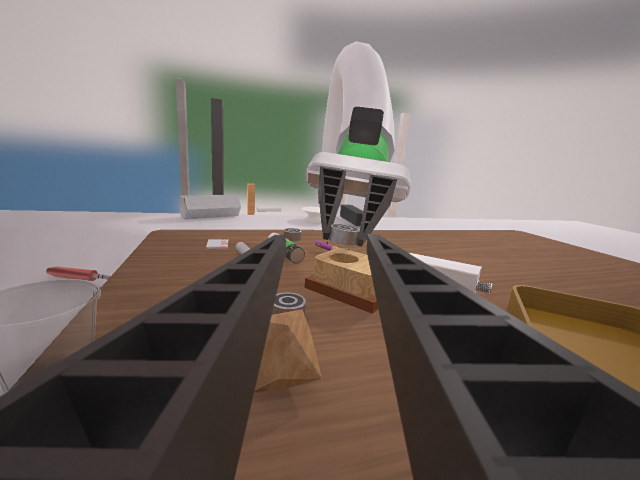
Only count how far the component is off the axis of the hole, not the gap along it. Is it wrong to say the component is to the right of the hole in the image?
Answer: Yes

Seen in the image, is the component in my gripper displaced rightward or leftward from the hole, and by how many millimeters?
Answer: Leftward, 2.1 mm

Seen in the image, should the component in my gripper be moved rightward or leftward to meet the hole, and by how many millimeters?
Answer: Rightward, 2.1 mm

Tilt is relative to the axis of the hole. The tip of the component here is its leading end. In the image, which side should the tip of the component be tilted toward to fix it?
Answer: Right
